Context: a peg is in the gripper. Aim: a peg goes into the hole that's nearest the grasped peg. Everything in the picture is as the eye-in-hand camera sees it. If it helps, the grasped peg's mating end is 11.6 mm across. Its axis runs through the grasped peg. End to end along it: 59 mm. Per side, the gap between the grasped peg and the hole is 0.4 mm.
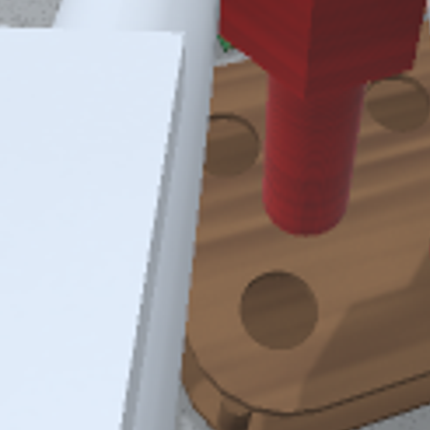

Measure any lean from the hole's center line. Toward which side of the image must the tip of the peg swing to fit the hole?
Left
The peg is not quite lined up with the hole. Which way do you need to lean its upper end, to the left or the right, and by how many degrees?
To the right, 5°
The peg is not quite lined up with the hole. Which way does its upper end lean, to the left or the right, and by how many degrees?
To the left, 5°
